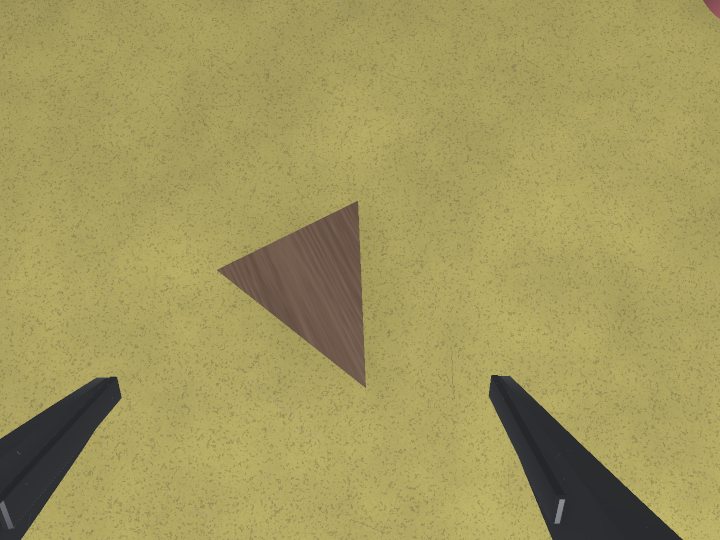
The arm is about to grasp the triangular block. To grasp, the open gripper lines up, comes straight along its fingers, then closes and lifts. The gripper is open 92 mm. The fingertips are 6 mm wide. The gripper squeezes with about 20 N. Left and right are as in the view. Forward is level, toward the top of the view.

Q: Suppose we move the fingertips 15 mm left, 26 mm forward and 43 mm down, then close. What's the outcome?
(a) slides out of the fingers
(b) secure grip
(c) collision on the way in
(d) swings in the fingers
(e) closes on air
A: e

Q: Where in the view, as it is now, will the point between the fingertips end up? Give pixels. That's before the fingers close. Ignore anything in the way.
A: (278, 300)

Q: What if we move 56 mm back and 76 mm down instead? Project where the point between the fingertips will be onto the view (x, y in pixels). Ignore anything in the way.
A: (323, 509)

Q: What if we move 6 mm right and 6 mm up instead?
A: (330, 388)

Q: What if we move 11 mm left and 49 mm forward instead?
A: (269, 199)

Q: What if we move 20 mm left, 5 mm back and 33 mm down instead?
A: (254, 390)

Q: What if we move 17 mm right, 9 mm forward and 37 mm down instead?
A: (370, 349)

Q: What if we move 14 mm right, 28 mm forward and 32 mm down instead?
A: (360, 290)

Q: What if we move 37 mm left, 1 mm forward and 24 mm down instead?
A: (194, 373)

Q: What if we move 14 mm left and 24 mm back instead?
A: (243, 491)
